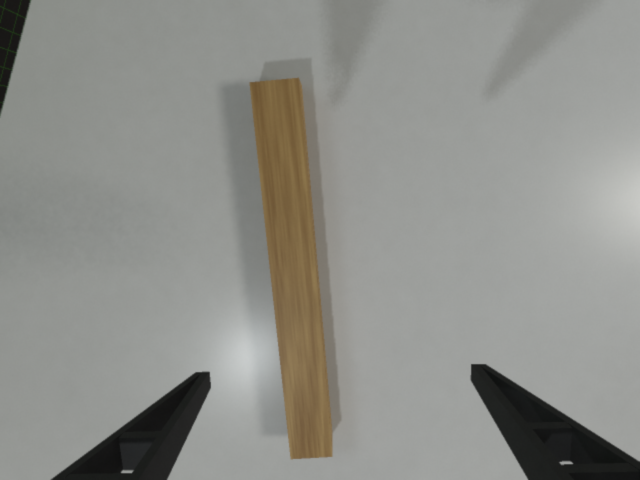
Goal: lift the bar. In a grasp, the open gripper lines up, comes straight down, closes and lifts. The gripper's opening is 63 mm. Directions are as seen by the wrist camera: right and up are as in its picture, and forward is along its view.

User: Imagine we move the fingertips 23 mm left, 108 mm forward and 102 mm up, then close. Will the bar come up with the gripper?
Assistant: Yes.

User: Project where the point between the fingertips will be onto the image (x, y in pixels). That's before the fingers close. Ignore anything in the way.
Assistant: (282, 100)

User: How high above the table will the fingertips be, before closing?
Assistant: 7 mm

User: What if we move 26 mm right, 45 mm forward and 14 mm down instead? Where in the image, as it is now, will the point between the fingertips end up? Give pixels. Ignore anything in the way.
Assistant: (407, 375)

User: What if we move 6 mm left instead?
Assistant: (315, 375)

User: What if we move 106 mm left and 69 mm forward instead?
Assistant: (70, 321)

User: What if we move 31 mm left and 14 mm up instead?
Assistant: (212, 316)

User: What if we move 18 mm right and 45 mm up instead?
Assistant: (412, 190)

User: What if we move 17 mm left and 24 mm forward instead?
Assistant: (279, 349)

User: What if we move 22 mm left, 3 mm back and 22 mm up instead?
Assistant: (244, 285)

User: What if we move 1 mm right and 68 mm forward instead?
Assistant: (334, 321)
